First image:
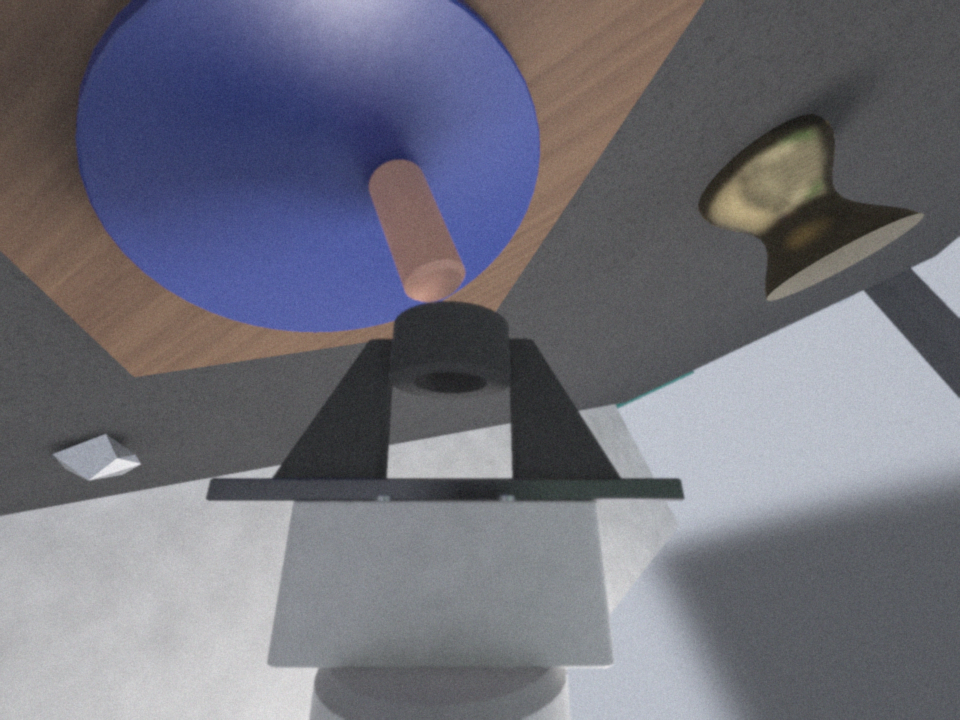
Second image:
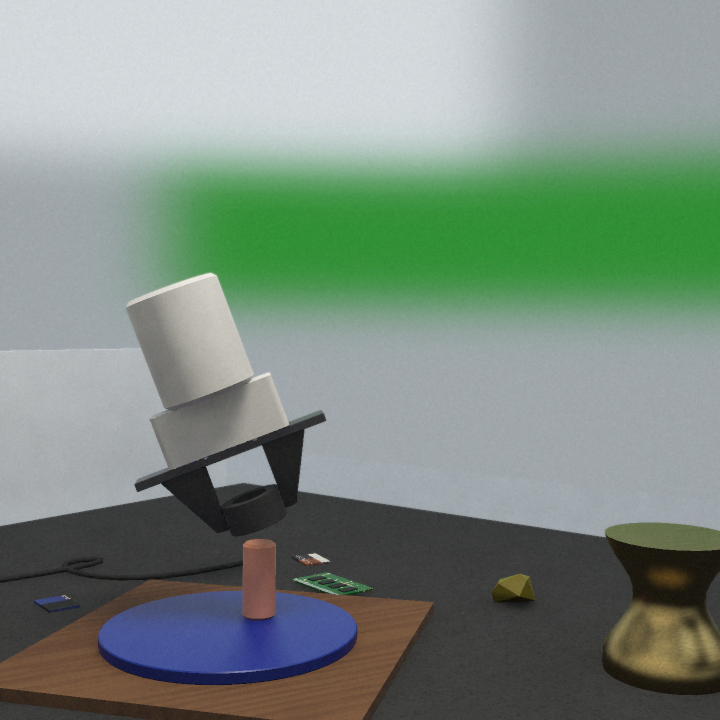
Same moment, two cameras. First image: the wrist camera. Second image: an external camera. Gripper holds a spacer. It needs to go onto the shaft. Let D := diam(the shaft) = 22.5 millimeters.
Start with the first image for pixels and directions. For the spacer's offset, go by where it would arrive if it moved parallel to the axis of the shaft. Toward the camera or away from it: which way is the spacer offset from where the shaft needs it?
Away
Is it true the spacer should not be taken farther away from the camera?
Yes
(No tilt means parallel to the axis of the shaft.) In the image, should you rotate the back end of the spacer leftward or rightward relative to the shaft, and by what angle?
Rightward, 21°
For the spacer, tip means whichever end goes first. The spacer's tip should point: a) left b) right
a
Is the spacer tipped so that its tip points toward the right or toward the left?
Its tip points toward the right.
